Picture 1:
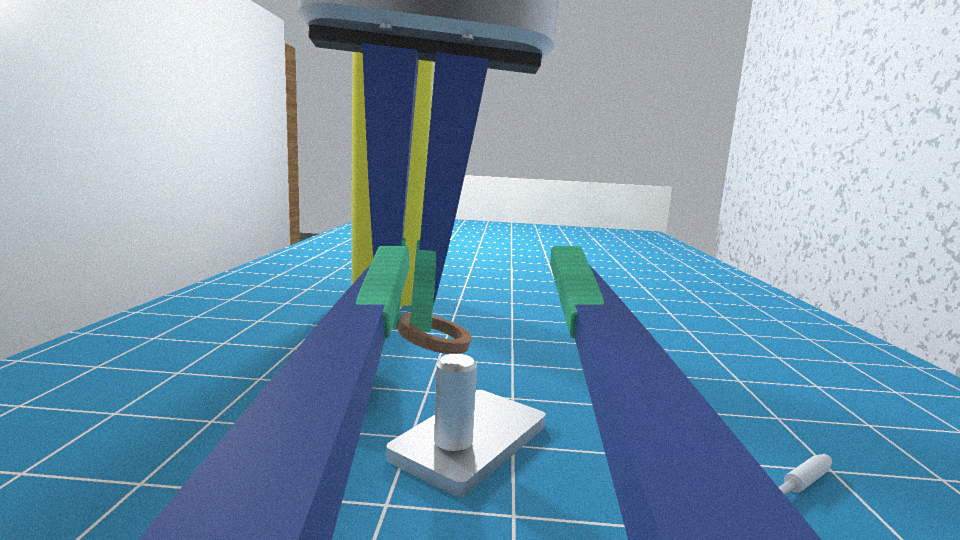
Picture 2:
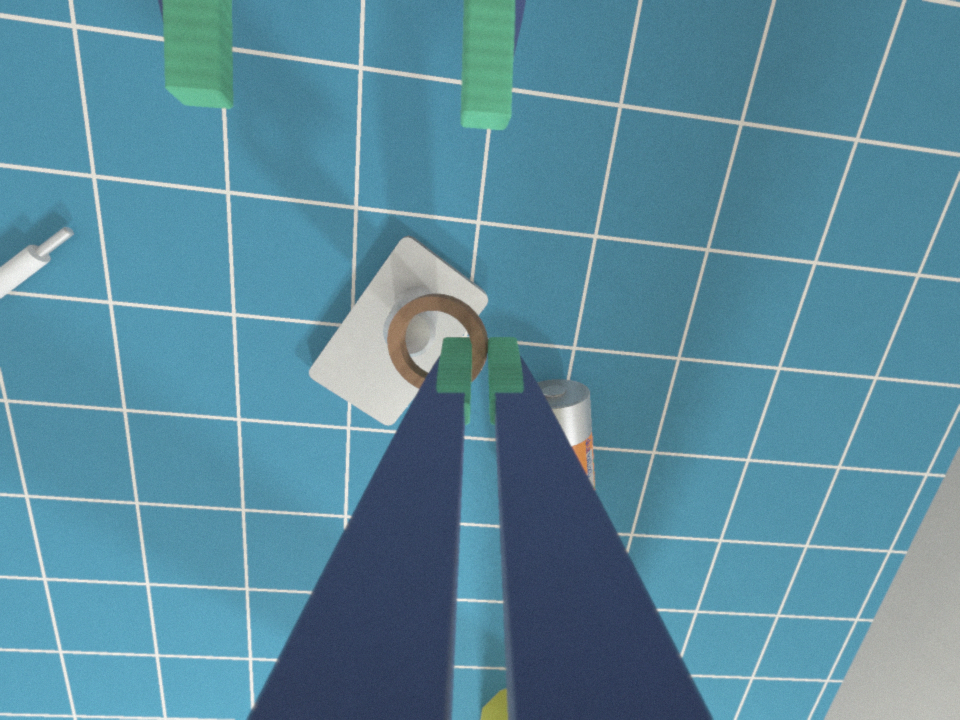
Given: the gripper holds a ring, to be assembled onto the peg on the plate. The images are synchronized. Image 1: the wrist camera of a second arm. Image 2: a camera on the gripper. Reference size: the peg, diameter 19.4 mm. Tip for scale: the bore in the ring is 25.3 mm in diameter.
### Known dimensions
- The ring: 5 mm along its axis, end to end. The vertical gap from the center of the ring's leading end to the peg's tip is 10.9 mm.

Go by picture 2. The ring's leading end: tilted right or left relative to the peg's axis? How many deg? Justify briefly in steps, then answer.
Leading end at (439, 342)
10 mm back along its center line: (431, 351)
If it were straight, that would be at (439, 351)
The difference has a component of 7.5 px left
At about 3.04 px/mm, that's 7.5 / 3.04 = 2.5 mm
Its back end leans asin(2.5 / 10) = 14° that way, so its leading end points right
Answer: Right, 14 deg

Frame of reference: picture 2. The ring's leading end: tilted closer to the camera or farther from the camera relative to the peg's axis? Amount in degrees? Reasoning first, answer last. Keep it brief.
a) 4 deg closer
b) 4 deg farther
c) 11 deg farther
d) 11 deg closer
Leading end at (439, 342)
10 mm back along its center line: (431, 351)
If it were straight, that would be at (439, 351)
The difference has a component of 2.0 px farther from the camera
At about 2.87 px/mm, that's 2.0 / 2.87 = 0.7 mm
Its back end leans asin(0.7 / 10) = 4° that way, so its leading end points closer to the camera
Answer: a
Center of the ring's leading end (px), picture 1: (433, 337)
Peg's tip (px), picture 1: (457, 360)
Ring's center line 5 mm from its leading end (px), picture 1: (436, 328)
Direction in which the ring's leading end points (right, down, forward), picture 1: [-0.31, 0.94, 0.18]
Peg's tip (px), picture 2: (408, 333)
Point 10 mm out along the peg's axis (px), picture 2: (406, 341)
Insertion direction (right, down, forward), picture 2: [-0.05, -0.33, 0.94]
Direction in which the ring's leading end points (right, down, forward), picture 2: [0.20, -0.34, 0.92]
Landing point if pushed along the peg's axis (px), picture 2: (440, 333)
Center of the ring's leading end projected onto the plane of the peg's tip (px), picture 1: (432, 359)
